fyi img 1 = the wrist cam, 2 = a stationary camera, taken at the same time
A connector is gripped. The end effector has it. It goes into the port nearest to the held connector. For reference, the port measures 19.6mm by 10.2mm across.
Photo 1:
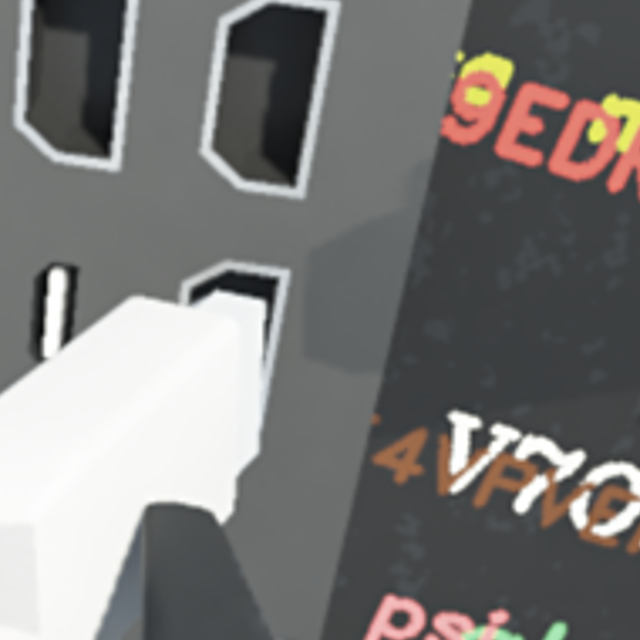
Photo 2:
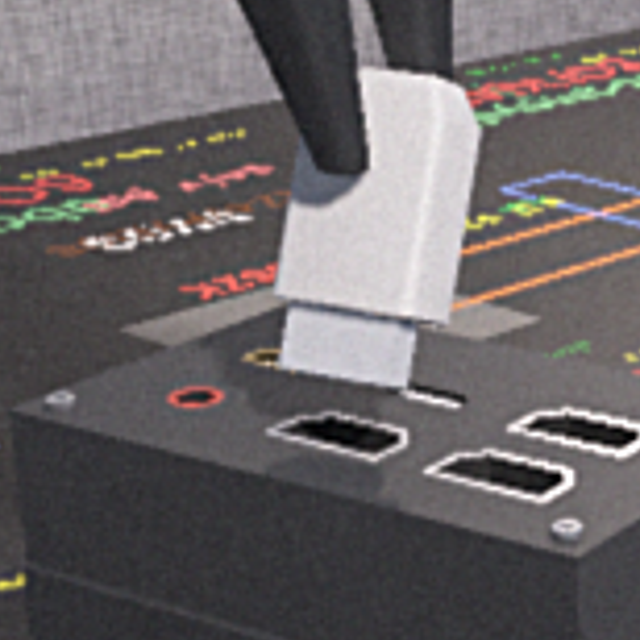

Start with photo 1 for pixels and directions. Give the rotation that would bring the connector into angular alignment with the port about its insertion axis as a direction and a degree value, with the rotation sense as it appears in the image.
clockwise 7 deg
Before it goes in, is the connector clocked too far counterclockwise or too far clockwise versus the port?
counterclockwise
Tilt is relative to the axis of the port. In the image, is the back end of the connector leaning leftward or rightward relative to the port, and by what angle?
Leftward, 22°
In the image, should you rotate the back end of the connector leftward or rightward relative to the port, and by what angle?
Rightward, 22°
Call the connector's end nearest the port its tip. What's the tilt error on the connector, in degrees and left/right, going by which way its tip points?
22° right
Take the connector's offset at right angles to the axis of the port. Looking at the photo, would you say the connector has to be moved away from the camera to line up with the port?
Yes
